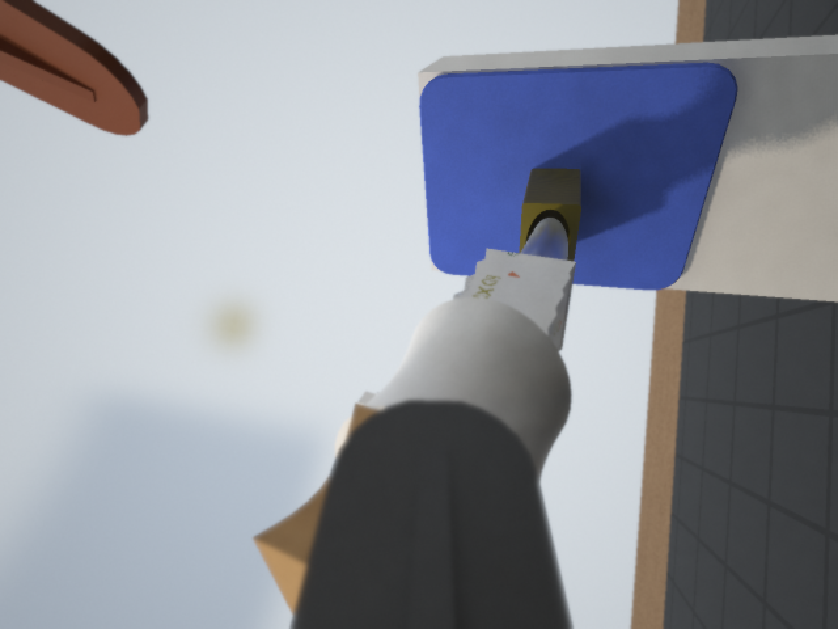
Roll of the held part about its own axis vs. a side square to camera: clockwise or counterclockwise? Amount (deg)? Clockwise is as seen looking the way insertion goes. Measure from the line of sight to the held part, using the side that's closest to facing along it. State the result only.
Counterclockwise, 17°
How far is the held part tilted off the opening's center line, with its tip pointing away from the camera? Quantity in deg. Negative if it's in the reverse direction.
1
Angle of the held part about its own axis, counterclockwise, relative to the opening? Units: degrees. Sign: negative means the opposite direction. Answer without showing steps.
-1
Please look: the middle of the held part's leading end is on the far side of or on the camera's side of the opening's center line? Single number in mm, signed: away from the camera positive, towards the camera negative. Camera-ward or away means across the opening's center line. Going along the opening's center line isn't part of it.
0.0
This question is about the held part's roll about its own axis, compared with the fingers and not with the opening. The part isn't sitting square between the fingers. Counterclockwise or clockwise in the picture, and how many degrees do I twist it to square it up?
Clockwise, 3°
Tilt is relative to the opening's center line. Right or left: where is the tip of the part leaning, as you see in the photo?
right
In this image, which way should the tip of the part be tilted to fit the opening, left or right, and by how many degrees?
Left, 9 degrees
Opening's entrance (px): [547, 248]
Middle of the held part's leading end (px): [548, 253]
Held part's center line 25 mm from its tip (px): [527, 295]
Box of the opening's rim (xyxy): [524, 209, 570, 282]
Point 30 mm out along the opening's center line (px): [540, 302]
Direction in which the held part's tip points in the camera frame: [0.43, -0.55, 0.72]
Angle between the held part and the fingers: 23°
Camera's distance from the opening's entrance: 14.7 cm
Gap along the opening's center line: 3.2 mm
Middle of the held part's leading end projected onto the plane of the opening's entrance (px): [548, 248]
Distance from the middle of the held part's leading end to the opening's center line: 0.5 mm
